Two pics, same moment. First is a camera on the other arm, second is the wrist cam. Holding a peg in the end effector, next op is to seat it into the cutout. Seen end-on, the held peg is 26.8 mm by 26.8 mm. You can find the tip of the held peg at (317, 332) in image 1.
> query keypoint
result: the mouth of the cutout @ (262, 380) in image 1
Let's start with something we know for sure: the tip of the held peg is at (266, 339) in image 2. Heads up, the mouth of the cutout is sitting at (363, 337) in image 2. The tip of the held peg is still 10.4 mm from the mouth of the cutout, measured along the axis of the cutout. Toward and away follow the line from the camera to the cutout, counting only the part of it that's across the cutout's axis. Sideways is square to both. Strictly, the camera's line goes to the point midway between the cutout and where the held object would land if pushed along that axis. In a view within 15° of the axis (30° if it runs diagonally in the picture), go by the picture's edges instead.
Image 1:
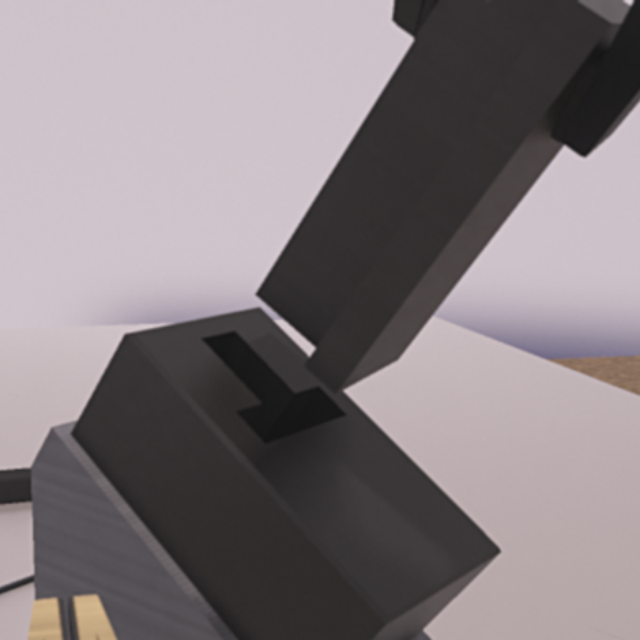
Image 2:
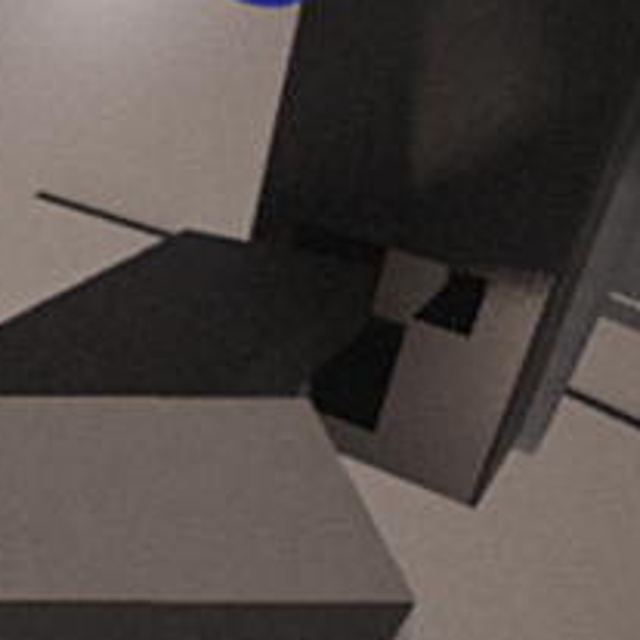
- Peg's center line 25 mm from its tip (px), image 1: (387, 230)
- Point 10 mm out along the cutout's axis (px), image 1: (287, 342)
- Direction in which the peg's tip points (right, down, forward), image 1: [-0.39, 0.70, 0.60]
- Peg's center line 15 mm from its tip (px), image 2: (218, 376)
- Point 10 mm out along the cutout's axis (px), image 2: (337, 361)
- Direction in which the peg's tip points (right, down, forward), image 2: [0.55, -0.35, 0.76]
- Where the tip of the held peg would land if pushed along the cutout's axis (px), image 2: (295, 316)
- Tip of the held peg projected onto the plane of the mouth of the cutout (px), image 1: (290, 370)

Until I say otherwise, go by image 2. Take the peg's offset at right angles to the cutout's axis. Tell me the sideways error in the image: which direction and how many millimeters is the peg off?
Left, 10.1 mm

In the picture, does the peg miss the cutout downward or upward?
It misses upward in the picture.

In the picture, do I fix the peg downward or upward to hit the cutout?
Fix it downward in the picture.

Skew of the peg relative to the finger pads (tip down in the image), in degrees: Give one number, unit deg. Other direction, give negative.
0.0

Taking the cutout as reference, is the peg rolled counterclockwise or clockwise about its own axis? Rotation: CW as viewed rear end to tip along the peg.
Counterclockwise
